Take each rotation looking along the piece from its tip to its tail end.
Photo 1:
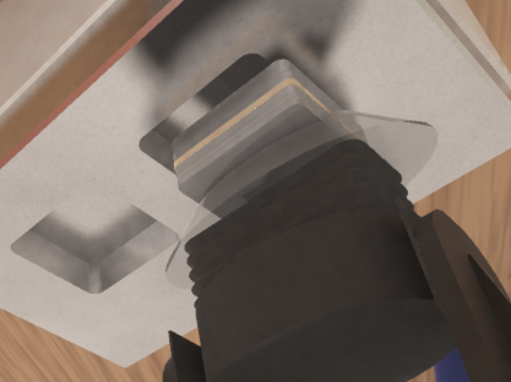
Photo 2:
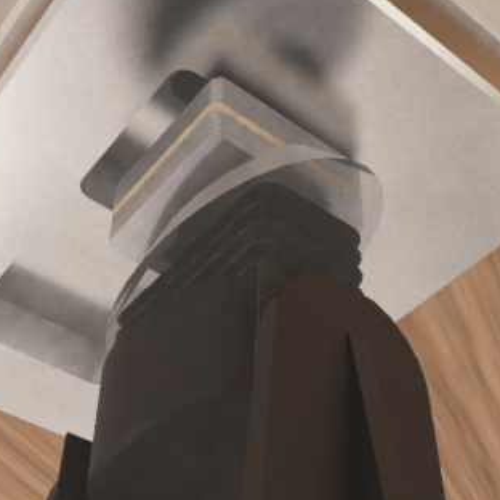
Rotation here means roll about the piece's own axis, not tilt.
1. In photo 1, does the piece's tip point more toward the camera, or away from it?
Away
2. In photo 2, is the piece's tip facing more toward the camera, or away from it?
Away
